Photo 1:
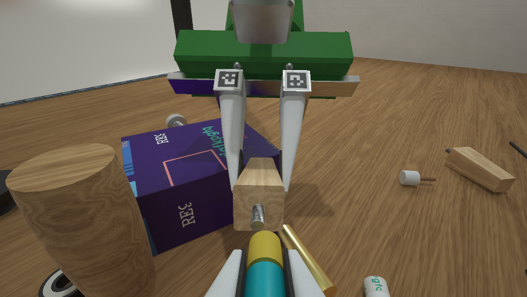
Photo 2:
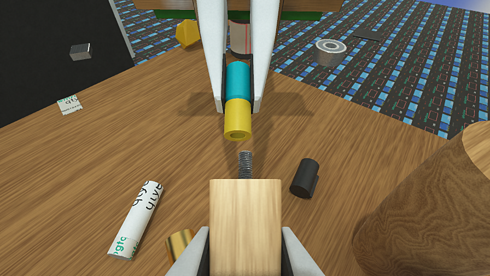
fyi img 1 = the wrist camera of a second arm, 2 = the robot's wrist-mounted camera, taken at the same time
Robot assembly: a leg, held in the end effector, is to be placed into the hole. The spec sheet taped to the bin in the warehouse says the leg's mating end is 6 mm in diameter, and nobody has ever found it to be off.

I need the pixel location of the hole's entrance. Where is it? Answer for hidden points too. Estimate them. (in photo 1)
[265, 244]
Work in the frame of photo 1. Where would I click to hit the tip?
[257, 226]
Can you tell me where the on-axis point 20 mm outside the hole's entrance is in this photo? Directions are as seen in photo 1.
[265, 219]
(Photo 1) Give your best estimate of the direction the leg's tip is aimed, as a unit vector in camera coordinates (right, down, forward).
[-0.01, 0.26, -0.96]
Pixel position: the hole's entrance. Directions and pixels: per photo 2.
[237, 136]
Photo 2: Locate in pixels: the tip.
[245, 153]
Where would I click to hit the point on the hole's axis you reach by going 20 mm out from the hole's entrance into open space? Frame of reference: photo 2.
[237, 180]
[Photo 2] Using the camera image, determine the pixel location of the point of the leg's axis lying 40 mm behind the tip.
[245, 263]
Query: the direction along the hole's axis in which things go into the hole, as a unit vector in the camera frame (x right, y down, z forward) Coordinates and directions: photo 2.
[-0.01, -0.92, 0.39]
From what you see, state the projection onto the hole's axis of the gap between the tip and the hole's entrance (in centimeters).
0.9 cm
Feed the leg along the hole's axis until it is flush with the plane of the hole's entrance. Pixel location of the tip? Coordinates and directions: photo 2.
[245, 133]
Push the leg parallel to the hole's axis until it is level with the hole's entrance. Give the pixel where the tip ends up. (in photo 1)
[256, 238]
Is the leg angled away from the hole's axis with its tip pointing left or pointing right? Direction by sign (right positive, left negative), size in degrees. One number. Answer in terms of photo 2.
0.5
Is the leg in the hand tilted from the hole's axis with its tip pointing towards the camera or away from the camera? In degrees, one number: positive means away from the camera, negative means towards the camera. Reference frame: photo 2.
3.9
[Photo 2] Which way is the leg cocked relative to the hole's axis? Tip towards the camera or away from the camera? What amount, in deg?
Away, 3.9 deg
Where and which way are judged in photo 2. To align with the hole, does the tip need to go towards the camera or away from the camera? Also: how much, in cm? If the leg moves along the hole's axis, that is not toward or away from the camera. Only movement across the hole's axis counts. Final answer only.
Away, 0.3 cm
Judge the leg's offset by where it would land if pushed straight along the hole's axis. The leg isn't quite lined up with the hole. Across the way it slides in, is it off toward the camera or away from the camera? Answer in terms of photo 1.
toward
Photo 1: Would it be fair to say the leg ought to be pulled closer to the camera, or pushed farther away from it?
pushed
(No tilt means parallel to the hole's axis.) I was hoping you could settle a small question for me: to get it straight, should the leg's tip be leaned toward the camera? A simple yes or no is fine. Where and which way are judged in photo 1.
Yes
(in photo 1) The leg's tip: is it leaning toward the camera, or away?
away
